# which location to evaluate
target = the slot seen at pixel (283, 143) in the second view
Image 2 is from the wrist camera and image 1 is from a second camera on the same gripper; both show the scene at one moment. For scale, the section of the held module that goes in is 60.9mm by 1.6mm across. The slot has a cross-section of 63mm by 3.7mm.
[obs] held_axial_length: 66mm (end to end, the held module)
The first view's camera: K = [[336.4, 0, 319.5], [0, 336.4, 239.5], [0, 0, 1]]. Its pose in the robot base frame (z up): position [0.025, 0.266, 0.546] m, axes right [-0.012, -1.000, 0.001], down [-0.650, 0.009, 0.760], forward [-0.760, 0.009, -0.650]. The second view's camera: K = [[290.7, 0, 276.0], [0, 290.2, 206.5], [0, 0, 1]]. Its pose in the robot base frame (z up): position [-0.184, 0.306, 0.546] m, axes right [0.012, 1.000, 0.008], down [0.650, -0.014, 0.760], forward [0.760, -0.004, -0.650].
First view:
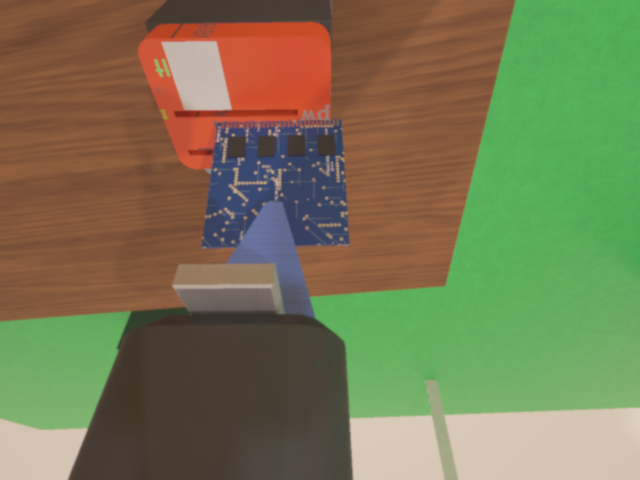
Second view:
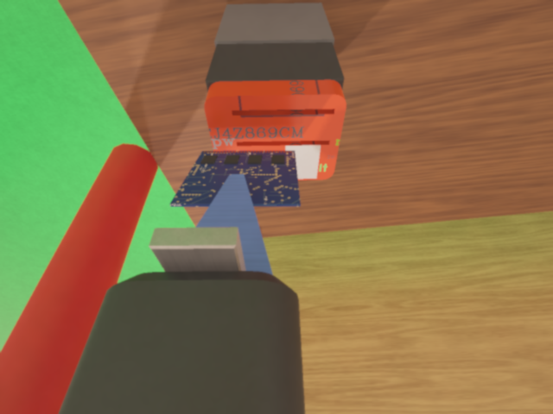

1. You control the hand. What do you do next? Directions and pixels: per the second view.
Swing the held module's tail end 2 degrees right and 17 degrees to the far side, pivoting on its leading end. Shift the held module 22.8 mm right and 1.3 mm to the near side. Then guide it straight in.
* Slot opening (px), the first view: [236, 113]
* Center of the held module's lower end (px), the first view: [279, 121]
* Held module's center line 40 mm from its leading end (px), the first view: [277, 191]
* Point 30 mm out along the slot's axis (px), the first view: [225, 147]
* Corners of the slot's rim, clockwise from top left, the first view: [173, 110], [297, 109], [298, 116], [175, 117]
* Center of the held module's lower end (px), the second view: [248, 151]
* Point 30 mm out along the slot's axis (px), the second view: [284, 173]
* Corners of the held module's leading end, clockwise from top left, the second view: [203, 150], [293, 150], [293, 152], [204, 152]
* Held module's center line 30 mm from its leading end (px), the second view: [243, 171]
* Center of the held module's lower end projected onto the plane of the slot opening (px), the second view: [249, 143]
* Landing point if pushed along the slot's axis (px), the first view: [281, 113]
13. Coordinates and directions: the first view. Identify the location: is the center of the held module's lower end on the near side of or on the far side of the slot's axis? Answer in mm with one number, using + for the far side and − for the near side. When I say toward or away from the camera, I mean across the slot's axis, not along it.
-7.8
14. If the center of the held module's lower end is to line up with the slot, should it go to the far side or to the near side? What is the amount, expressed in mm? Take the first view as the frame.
Far side, 7.8 mm
